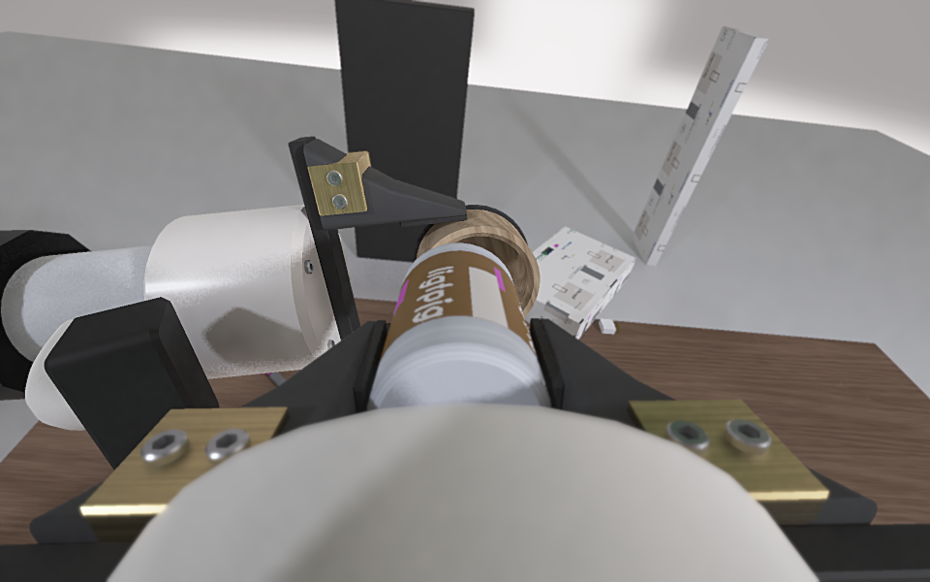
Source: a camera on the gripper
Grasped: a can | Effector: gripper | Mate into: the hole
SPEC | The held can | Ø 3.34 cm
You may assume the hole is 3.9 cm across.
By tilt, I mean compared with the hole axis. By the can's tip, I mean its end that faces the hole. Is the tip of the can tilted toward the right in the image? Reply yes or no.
yes
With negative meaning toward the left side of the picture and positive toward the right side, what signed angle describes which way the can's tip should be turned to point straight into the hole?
-4°
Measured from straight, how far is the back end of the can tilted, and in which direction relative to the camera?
2°, toward the camera
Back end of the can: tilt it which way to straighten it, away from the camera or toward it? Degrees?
Away from the camera, 2°
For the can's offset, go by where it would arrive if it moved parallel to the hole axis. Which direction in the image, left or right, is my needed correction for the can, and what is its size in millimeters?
Right, 7.4 mm
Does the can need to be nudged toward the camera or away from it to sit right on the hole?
Away from it
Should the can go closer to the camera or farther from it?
Farther
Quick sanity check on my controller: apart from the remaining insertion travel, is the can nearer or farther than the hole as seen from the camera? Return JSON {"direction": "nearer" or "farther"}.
{"direction": "nearer"}
